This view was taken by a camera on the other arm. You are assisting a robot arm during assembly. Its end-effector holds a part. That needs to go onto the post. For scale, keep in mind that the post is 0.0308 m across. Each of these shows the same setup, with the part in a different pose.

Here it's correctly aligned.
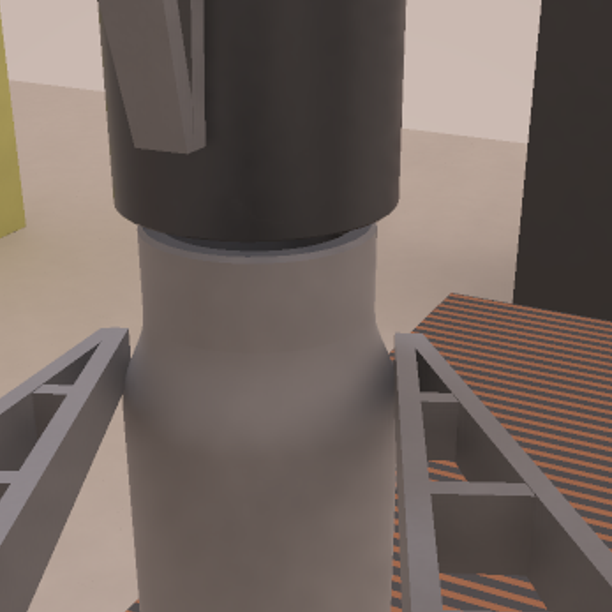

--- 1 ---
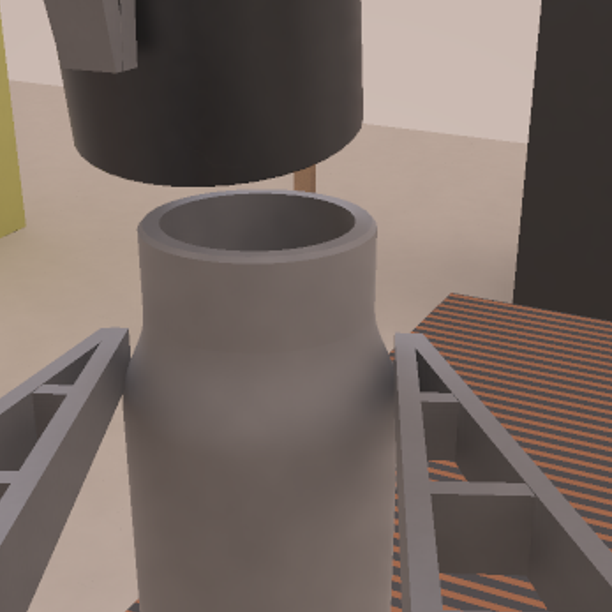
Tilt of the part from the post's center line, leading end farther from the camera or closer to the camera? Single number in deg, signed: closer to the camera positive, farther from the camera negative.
-10.2
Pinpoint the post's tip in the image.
[257, 220]

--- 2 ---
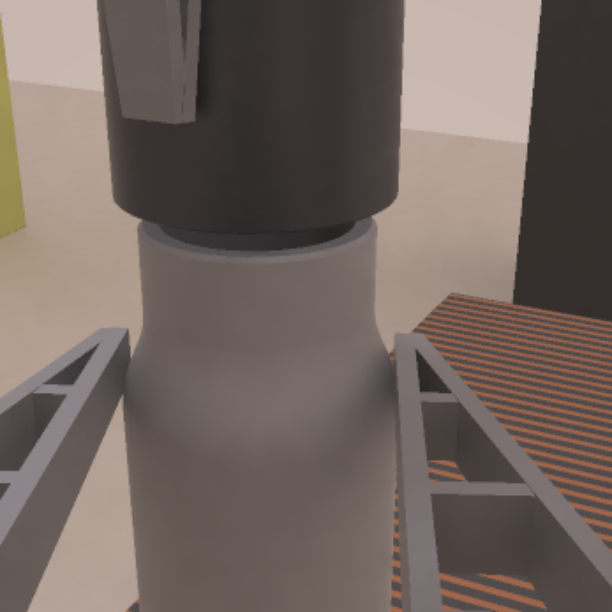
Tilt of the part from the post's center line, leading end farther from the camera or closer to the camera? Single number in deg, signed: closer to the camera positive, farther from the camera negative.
0.1
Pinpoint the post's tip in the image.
[257, 220]

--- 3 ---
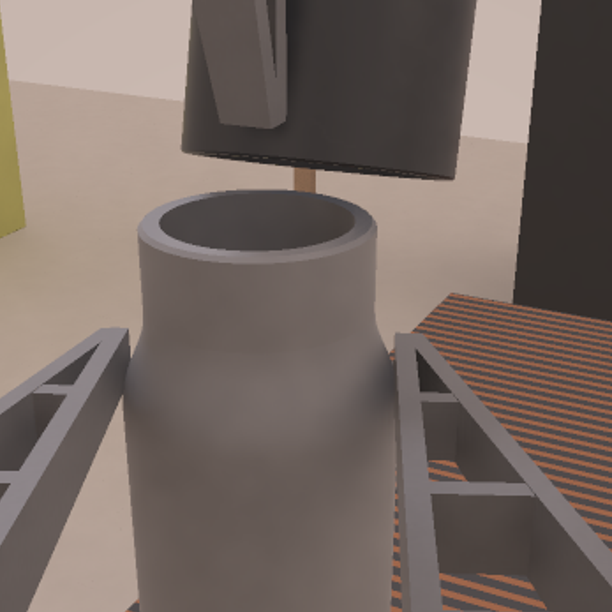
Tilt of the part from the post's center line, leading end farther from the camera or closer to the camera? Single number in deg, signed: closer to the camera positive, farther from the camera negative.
15.4
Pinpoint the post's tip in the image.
[257, 220]

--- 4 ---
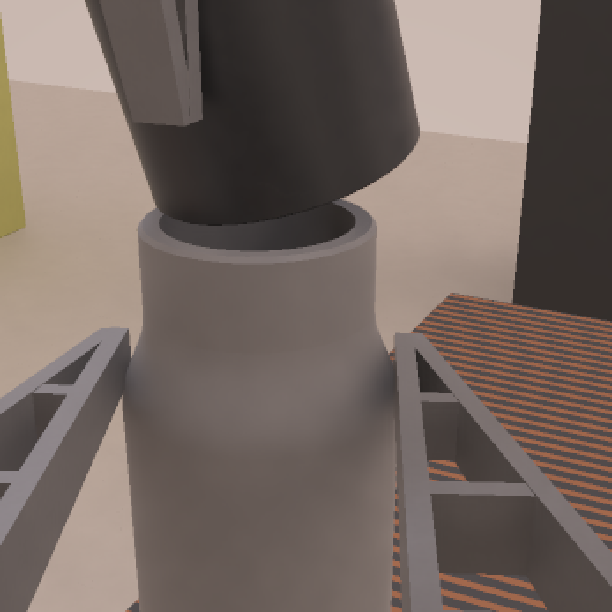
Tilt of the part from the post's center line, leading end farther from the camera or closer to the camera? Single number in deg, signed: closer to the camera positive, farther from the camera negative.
-6.7
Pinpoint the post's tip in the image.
[257, 220]

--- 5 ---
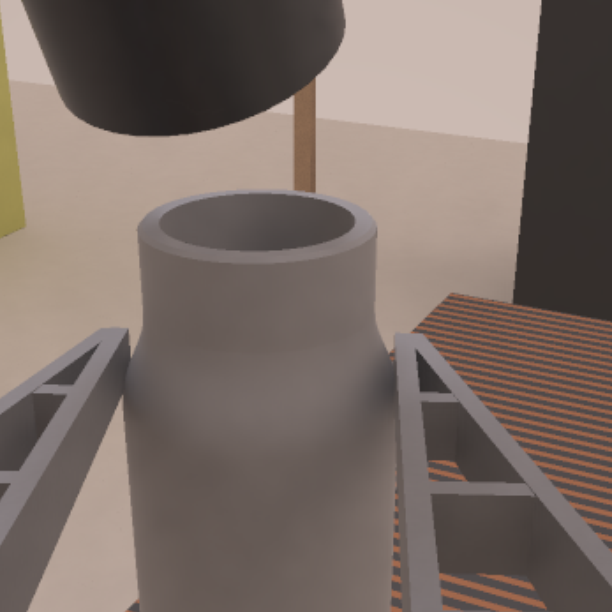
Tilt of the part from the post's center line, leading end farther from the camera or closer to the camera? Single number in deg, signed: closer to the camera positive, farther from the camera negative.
-21.6
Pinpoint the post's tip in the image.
[257, 220]

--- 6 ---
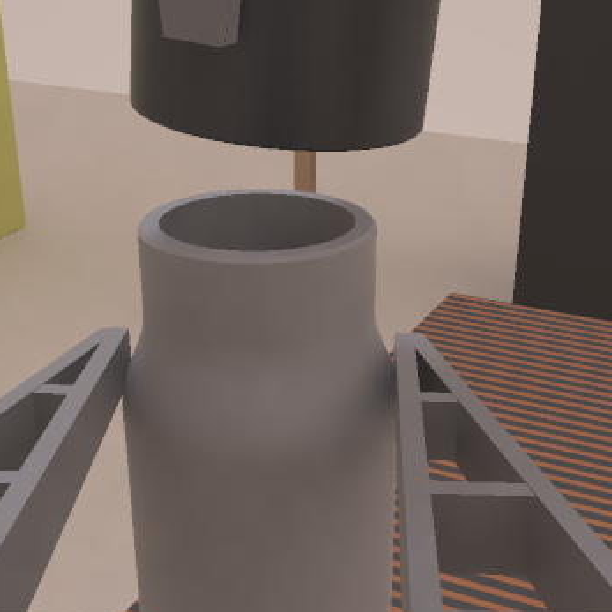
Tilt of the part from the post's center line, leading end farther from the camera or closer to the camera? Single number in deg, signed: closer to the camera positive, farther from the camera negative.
-1.4
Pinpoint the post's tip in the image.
[257, 220]

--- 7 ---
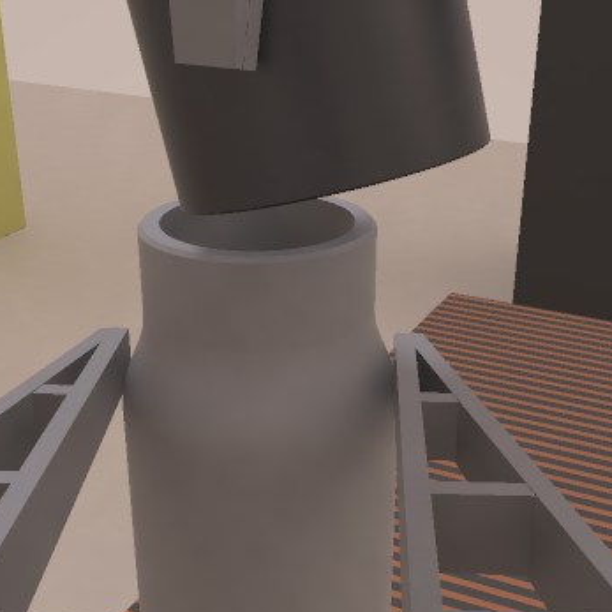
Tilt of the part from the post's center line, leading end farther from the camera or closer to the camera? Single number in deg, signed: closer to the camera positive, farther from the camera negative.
8.6
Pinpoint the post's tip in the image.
[257, 220]
